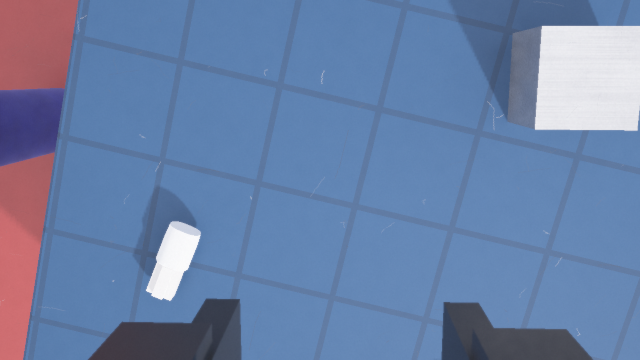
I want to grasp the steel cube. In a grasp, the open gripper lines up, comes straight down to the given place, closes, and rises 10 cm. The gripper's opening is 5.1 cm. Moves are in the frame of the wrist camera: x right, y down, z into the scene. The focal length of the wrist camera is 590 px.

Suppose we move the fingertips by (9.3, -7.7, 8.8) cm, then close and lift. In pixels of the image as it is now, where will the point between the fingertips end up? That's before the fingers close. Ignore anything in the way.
(561, 91)

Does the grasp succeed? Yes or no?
Yes

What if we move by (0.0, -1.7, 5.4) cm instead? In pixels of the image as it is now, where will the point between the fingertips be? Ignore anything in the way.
(335, 246)
